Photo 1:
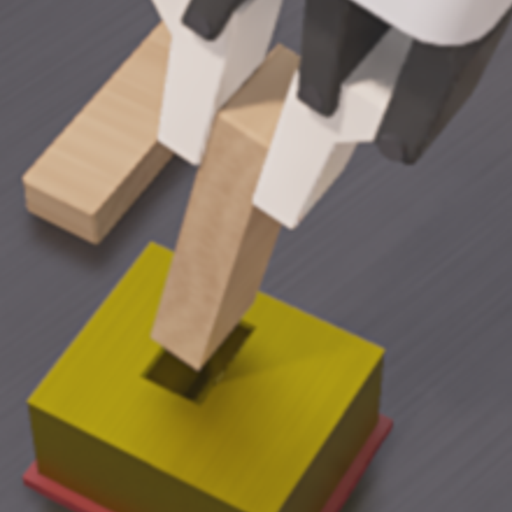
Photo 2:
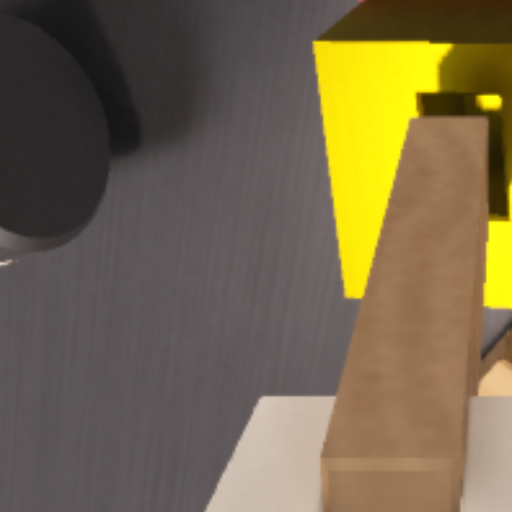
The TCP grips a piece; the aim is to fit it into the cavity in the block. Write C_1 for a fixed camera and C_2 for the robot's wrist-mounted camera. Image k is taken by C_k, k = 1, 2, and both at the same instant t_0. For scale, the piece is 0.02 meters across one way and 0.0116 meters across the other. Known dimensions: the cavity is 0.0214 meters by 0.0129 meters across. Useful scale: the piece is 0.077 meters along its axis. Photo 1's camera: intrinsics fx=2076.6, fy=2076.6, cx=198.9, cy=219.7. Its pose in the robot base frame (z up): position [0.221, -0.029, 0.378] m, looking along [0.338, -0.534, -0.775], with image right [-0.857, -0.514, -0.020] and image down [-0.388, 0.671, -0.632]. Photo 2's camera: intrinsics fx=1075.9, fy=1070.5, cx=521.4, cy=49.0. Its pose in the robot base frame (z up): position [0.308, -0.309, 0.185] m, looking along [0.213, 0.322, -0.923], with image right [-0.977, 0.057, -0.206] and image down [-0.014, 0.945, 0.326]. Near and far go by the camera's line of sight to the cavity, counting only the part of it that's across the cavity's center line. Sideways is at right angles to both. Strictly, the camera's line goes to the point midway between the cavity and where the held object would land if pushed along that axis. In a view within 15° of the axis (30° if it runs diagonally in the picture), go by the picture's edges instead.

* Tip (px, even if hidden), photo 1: (202, 321)
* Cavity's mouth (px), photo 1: (198, 351)
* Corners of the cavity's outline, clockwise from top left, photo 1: (198, 302), (252, 327), (198, 402), (144, 375)
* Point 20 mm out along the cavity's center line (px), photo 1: (196, 292)
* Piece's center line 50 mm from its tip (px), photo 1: (246, 183)
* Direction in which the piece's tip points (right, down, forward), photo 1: [-0.16, 0.54, 0.82]
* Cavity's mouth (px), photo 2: (463, 157)
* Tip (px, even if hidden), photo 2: (450, 175)
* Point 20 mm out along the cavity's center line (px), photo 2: (428, 215)
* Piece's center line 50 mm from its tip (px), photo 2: (421, 369)
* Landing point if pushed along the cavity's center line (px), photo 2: (465, 151)
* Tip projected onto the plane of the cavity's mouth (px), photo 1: (202, 348)
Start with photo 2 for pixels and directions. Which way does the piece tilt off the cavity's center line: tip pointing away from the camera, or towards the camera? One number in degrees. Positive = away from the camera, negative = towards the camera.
7
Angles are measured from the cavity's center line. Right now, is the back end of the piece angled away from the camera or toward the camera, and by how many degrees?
Toward the camera, 7 degrees
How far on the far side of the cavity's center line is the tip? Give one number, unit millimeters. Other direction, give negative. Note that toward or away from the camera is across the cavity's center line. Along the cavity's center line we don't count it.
-1.2
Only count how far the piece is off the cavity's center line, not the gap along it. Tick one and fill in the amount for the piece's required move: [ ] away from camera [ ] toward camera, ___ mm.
Away from camera, 1.2 mm
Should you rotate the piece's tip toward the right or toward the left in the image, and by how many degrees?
Toward the right, 10°
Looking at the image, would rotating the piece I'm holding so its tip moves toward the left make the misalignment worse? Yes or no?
Yes
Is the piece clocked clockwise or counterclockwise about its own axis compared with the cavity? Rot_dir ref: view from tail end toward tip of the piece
Clockwise
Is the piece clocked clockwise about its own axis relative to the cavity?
Yes
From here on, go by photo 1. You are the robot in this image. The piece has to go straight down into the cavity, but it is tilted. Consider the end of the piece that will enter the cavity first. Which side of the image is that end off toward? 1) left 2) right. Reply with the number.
1
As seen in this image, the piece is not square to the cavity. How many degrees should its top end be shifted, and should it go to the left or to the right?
10 degrees, to the left
